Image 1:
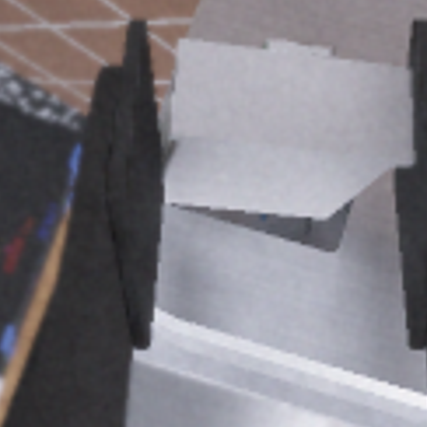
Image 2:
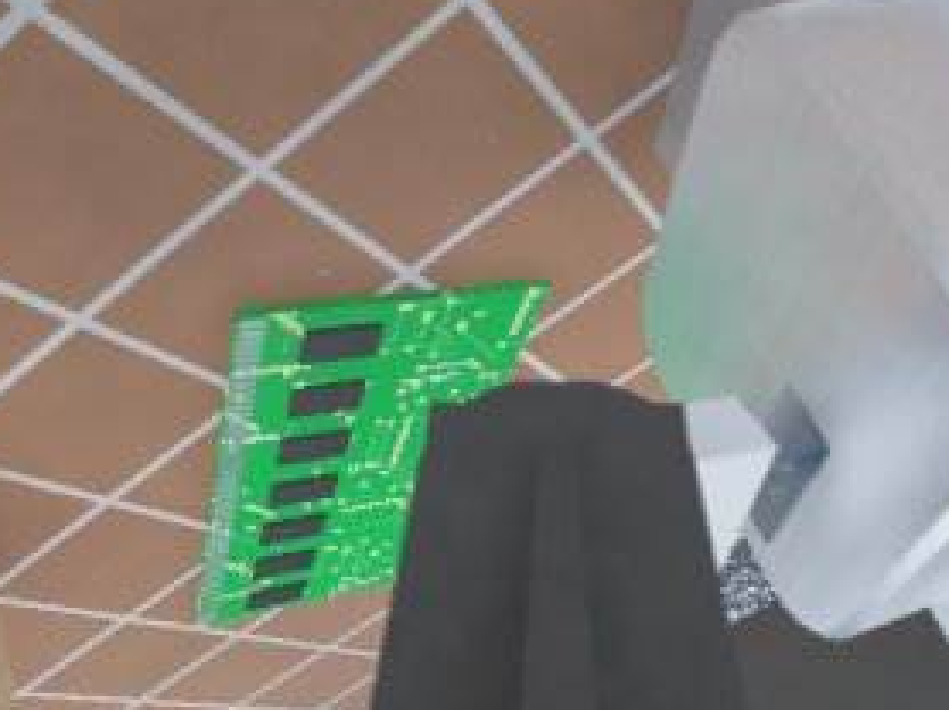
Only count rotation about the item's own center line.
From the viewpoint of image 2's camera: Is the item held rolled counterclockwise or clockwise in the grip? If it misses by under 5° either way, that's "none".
none
